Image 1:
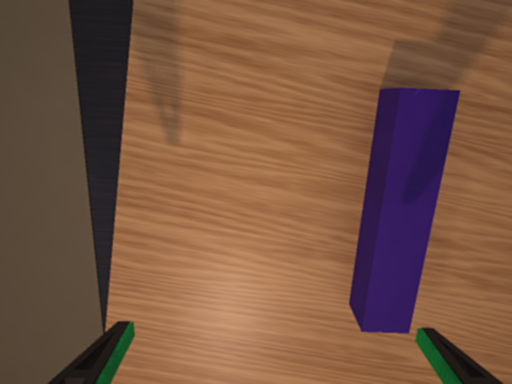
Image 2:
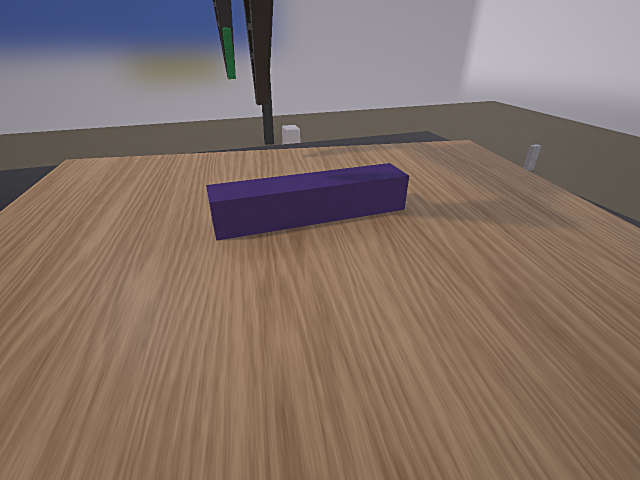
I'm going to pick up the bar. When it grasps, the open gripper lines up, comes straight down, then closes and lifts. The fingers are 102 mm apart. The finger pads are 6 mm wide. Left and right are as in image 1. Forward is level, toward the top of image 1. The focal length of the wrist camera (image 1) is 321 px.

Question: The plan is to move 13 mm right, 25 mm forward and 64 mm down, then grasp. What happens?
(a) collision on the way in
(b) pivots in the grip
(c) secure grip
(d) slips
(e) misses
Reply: a
